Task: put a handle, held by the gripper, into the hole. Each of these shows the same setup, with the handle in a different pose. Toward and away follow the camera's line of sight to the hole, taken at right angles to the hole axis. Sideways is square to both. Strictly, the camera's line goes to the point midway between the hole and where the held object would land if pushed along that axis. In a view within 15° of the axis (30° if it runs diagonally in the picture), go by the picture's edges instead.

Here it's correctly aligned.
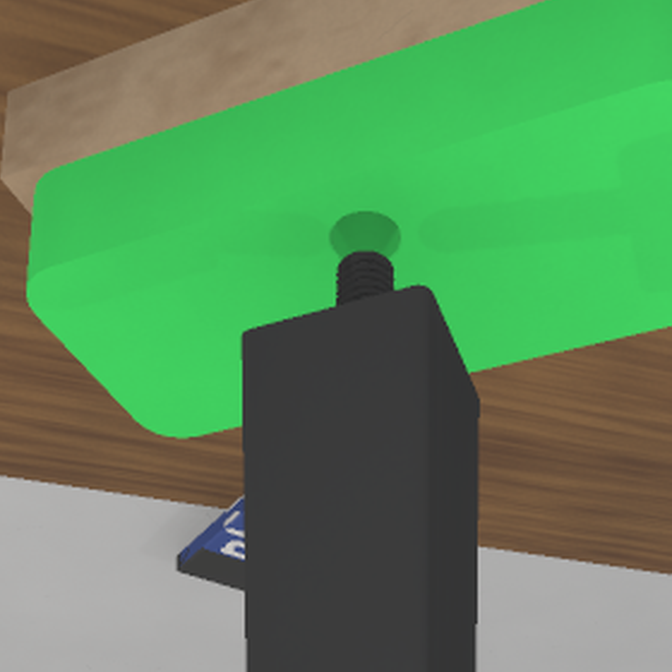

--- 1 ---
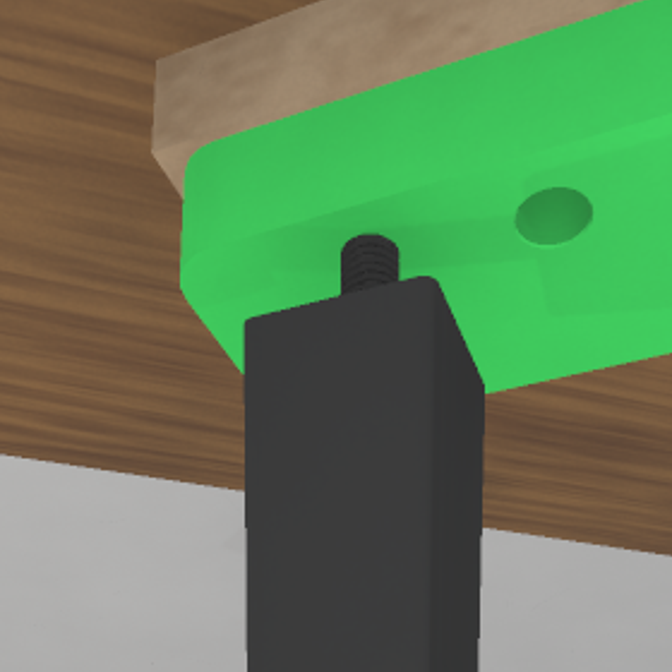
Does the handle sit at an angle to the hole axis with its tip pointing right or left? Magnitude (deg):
Right, 1 degree
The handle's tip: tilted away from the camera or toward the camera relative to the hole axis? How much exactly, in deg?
Toward, 2 degrees
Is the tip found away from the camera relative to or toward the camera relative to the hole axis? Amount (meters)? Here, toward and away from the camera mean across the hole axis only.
Away, 0.0033 m
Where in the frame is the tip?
(370,253)
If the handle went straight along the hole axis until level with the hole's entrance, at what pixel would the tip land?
(370,251)

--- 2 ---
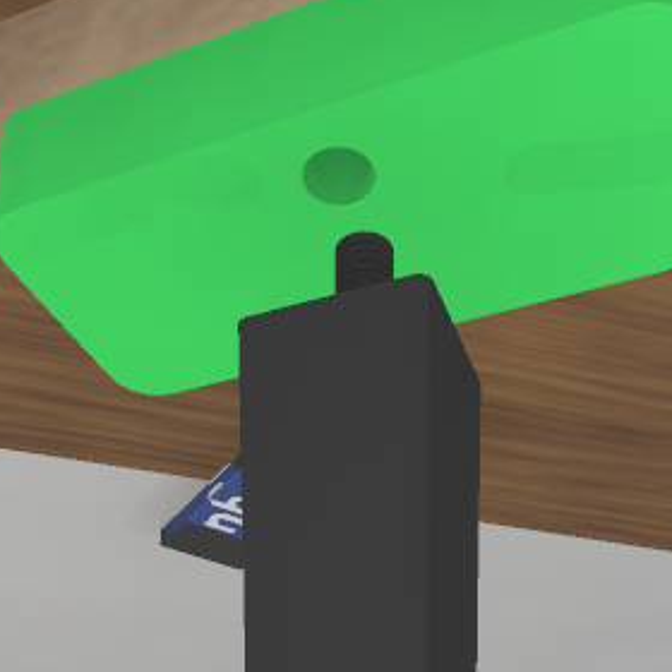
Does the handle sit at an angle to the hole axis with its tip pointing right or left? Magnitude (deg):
0 degrees
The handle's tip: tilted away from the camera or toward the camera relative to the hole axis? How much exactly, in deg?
Toward, 3 degrees
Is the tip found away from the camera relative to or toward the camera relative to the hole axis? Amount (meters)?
Away, 0.0017 m
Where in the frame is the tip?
(364,250)
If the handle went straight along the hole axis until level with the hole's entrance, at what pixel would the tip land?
(364,189)

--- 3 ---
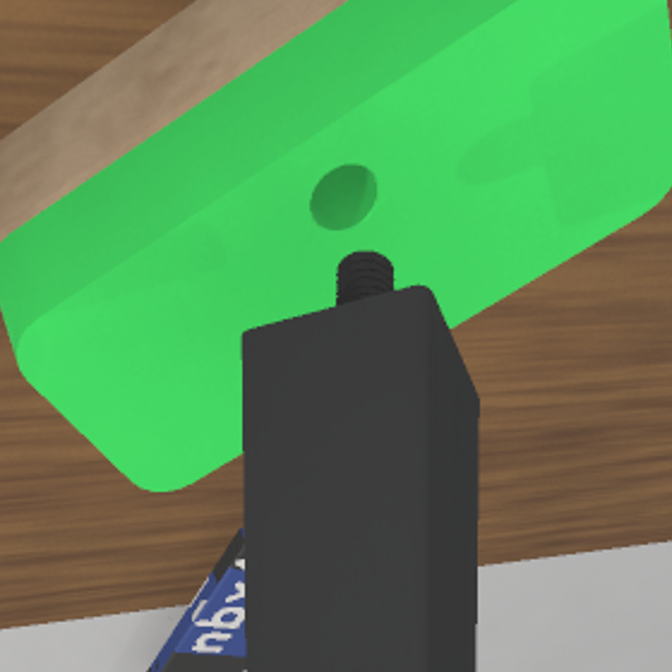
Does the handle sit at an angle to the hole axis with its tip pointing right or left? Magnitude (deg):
Right, 21 degrees
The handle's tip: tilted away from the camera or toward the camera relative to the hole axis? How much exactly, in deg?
Toward, 1 degree
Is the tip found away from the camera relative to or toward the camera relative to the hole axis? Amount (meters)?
Away, 0.0023 m
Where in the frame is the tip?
(365,270)
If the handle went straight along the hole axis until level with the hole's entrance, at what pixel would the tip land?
(340,218)
